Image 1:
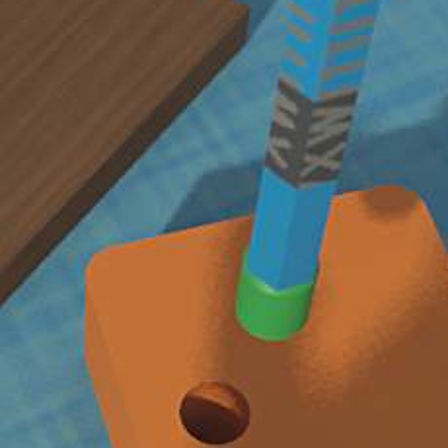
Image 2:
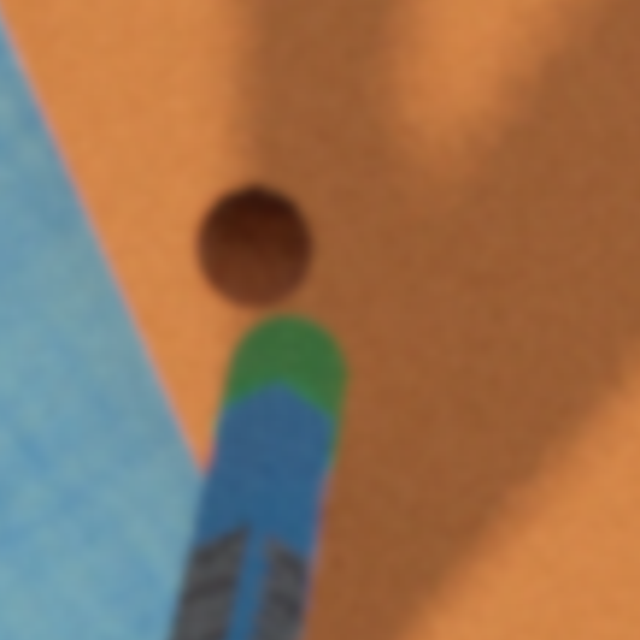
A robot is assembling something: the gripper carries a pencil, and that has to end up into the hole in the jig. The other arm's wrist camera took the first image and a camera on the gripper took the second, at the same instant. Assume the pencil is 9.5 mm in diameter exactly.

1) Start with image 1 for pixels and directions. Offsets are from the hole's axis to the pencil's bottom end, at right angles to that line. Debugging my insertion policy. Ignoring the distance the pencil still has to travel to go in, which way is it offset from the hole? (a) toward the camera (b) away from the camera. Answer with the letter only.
b

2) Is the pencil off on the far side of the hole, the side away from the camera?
Yes

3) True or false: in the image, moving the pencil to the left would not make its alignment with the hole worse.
True

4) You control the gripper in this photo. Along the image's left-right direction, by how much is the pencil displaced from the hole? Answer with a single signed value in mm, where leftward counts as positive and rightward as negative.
-5 mm
